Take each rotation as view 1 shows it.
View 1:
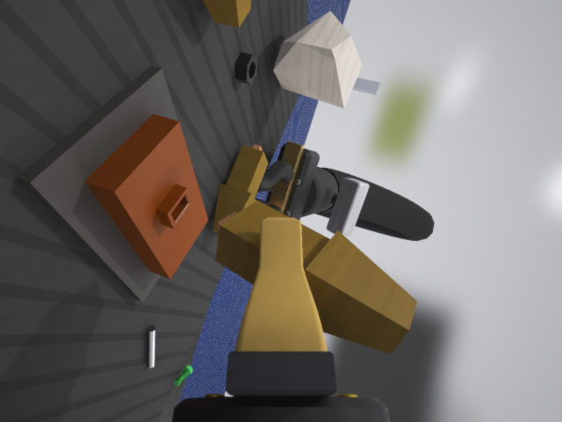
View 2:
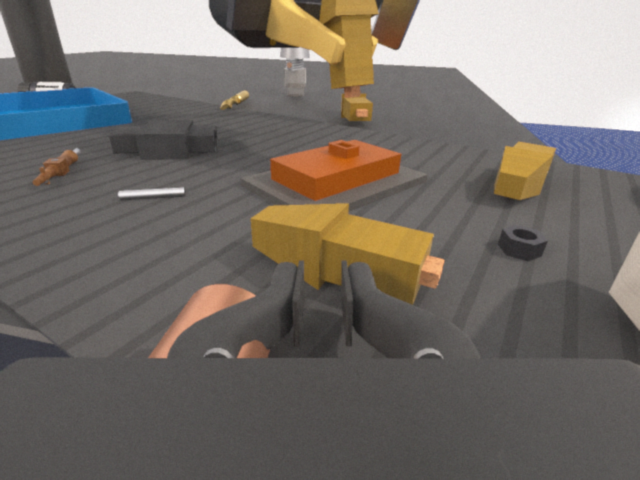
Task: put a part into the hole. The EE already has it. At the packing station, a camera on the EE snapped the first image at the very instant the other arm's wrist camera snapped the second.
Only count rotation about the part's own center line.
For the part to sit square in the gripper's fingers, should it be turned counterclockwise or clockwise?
Counterclockwise
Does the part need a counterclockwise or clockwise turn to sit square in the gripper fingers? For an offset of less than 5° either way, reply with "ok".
Counterclockwise
